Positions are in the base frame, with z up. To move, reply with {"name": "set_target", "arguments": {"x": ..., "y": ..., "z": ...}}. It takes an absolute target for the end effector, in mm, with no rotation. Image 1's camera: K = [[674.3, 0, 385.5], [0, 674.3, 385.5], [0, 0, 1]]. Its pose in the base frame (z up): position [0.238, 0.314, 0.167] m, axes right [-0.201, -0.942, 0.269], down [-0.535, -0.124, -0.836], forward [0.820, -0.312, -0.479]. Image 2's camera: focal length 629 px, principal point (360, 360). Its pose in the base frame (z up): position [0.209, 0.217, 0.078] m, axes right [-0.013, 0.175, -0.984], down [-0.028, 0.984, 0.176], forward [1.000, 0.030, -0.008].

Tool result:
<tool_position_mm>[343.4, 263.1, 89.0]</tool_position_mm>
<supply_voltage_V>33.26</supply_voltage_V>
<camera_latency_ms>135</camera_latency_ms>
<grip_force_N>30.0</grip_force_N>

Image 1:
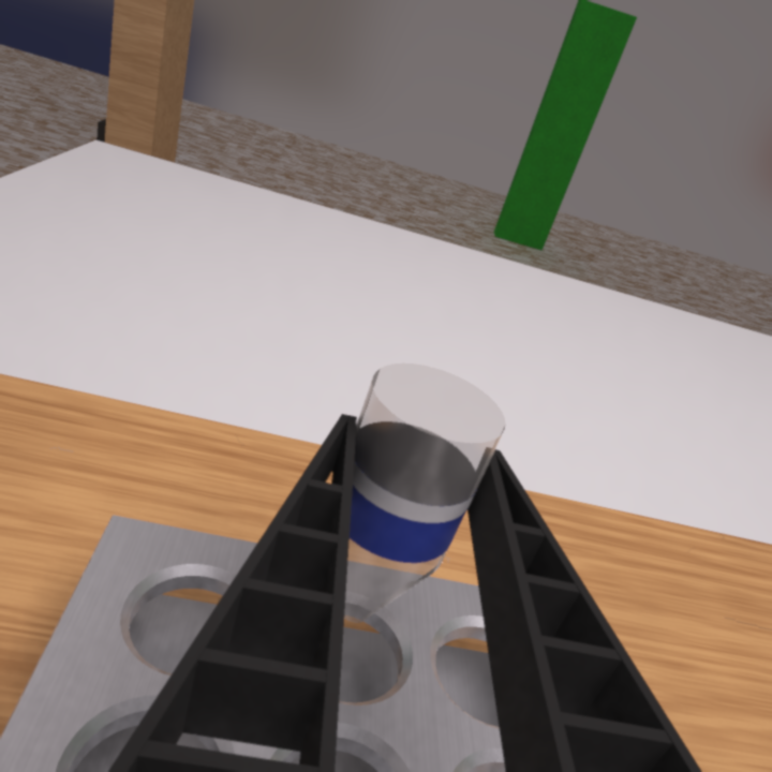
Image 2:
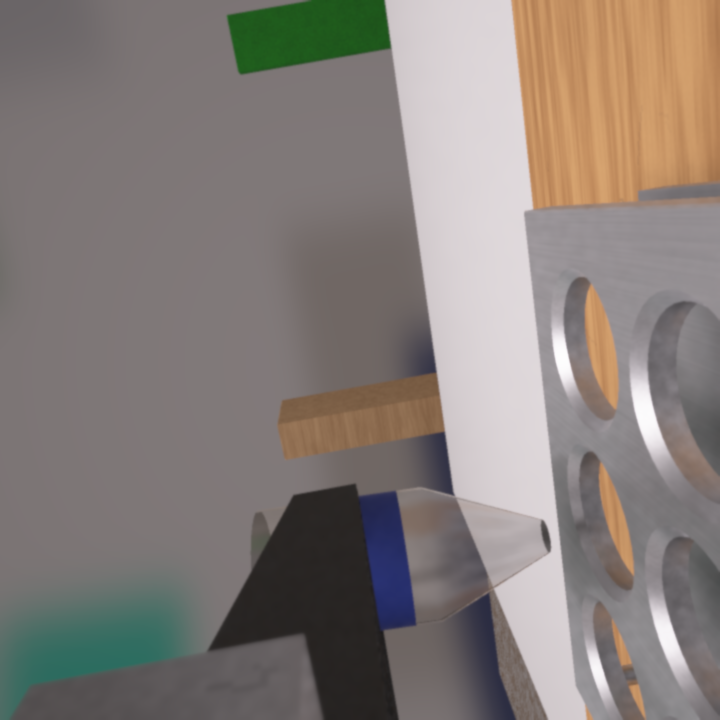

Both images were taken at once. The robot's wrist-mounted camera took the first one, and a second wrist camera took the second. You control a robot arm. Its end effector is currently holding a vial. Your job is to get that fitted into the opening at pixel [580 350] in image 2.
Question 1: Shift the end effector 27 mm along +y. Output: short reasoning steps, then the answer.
Now at [343.4, 263.1, 89.0]
Move by [0.0, 27.0, 0.0]
x: 343.4 + 0.0 = 343.4
y: 263.1 + 27.0 = 290.1
z: 89.0 + 0.0 = 89.0
Answer: {"name": "set_target", "arguments": {"x": 343.4, "y": 290.1, "z": 89.0}}
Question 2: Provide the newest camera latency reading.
135 ms
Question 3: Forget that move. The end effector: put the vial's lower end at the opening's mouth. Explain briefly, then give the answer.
Now at [343.4, 263.1, 89.0]
Move by [-7.7, -38.0, -11.1]
x: 343.4 - 7.7 = 335.7
y: 263.1 - 38.0 = 225.1
z: 89.0 - 11.1 = 77.9
Answer: {"name": "set_target", "arguments": {"x": 335.7, "y": 225.1, "z": 77.9}}
